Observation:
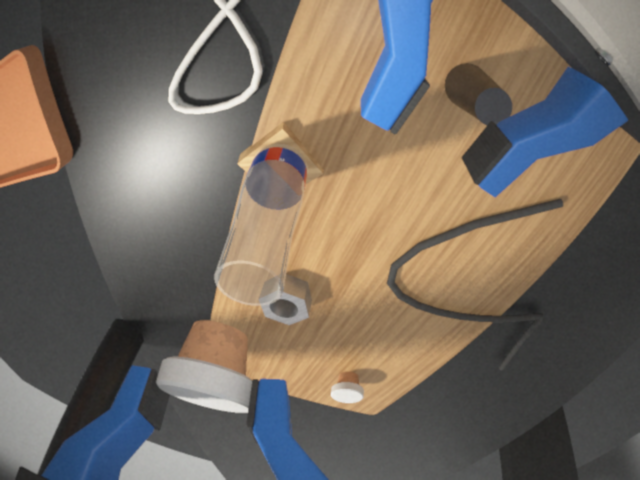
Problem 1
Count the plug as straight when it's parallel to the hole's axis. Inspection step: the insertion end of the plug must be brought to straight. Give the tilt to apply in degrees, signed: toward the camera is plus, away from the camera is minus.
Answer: -8°

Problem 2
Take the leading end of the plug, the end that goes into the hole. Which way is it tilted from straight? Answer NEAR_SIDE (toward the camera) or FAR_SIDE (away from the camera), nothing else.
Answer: NEAR_SIDE

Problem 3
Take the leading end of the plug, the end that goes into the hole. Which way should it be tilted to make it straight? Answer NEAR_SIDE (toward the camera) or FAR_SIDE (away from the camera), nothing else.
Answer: FAR_SIDE

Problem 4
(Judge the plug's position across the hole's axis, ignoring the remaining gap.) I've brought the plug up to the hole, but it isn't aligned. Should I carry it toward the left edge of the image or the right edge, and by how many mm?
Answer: The right edge, 5.3 mm

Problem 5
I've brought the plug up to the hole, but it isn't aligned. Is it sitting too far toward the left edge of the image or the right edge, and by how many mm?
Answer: The left edge, 5.3 mm

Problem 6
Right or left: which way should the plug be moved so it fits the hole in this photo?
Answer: right

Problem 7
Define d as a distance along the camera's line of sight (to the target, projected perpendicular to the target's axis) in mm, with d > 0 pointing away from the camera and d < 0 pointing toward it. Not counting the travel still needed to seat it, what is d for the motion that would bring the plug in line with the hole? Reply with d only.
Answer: -4.0

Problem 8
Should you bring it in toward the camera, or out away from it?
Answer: In toward the camera
